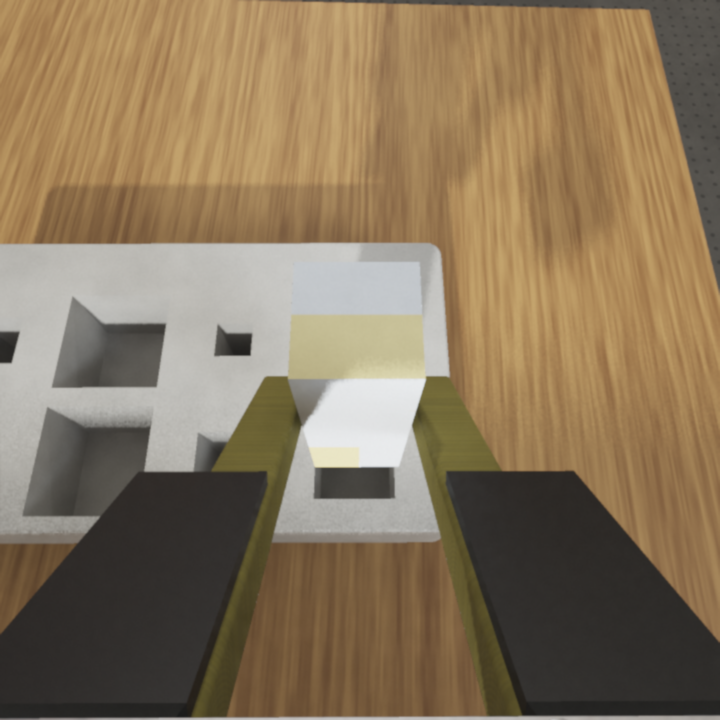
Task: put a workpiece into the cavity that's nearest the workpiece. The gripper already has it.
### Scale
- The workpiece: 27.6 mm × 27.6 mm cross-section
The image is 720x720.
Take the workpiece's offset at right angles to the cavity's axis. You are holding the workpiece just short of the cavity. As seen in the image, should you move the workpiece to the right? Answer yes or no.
No

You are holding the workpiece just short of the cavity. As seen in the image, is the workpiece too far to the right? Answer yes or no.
Yes

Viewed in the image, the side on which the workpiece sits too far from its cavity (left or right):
Right

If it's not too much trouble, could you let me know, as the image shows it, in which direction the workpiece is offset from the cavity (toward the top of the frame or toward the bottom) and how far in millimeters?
Toward the top of the frame, 1.1 mm

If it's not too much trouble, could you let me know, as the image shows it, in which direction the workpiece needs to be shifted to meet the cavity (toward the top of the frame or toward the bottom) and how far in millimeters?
Toward the bottom of the frame, 1.1 mm

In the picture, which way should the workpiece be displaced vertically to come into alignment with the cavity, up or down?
Down
